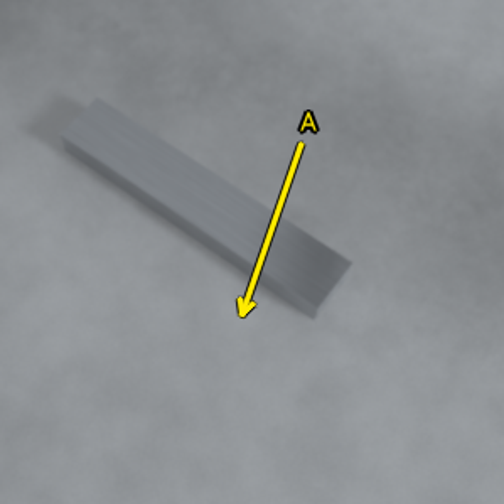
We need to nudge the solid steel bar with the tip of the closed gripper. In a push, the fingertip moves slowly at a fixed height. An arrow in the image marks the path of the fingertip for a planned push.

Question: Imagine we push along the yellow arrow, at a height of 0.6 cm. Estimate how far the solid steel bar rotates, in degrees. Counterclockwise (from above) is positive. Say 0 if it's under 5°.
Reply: -38
